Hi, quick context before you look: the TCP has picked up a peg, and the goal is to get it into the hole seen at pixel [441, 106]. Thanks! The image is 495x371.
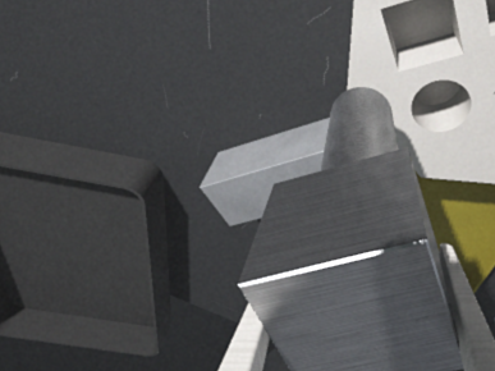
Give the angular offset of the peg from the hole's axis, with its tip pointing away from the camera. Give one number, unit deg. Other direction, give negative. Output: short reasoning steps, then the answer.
If it were straight, the peg would be seen about 31° from end-on
It's seen about 23° from end-on
Its back end leans 31 - 23 = 8° nearer to the camera, so its tip points further from the camera
=> 8
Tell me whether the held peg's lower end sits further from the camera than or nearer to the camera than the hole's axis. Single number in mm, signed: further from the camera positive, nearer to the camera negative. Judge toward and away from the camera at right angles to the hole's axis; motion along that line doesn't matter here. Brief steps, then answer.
Tip at (361, 114), hole at (441, 106)
Gap along the axis ≈ 29.5 mm
Pushed straight in, it lands at (363, 88)
Its miss has a component of 28.1 px nearer to the camera
Scale that way ≈ 1.53 px/mm
Offset = 28.1 / 1.53 = 18.4 mm
=> -18.4
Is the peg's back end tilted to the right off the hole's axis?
Yes
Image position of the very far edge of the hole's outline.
(442, 131)
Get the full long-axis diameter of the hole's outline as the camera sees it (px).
61 px
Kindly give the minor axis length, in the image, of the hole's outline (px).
51 px
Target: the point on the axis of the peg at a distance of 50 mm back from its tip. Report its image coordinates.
(361, 164)
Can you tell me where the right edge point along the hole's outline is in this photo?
(471, 103)
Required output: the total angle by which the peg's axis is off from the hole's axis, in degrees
8°
